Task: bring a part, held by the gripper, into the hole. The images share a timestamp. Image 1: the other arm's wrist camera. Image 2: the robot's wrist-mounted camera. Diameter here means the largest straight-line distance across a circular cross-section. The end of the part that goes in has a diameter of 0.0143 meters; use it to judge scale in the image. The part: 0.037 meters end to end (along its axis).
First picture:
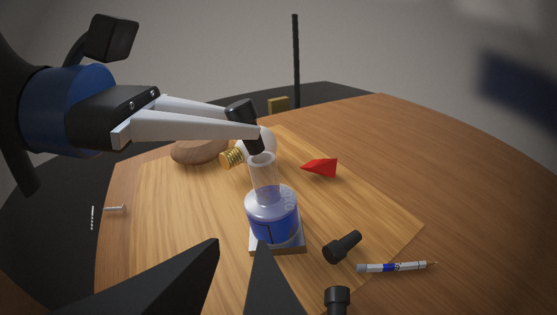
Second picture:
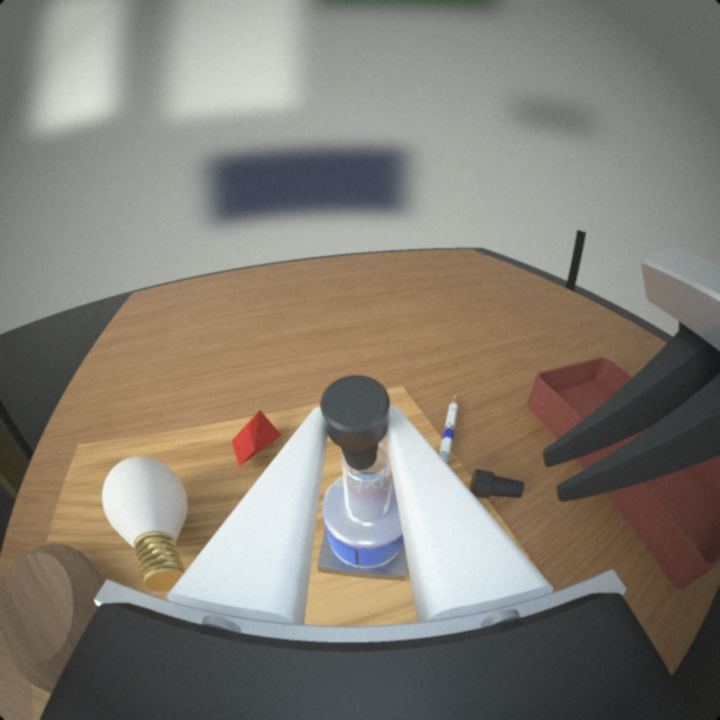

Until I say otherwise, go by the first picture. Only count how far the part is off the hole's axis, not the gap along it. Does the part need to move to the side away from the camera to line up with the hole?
No
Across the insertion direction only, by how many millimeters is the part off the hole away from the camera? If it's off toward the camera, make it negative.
+3 mm
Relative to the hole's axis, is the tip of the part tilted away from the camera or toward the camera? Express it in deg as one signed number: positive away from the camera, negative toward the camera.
-3
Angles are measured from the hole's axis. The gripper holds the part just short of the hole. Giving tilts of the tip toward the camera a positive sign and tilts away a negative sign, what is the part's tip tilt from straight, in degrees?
+3°
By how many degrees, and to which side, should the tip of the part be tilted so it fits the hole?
11° to the left
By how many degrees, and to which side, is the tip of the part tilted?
11° to the right
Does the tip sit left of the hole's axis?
Yes
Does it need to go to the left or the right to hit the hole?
right
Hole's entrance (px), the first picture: (261, 158)
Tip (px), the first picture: (257, 150)
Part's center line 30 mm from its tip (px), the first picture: (241, 113)
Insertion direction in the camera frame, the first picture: [0.12, 0.85, 0.52]
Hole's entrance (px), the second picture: (368, 458)
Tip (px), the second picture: (360, 455)
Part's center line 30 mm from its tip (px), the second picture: (356, 412)
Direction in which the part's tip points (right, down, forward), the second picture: [0.05, 0.68, 0.73]
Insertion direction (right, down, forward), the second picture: [0.00, 0.81, 0.59]
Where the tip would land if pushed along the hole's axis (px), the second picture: (360, 462)
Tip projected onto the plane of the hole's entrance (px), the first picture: (258, 156)
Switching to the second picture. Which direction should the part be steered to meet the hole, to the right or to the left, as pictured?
It should be steered to the right.
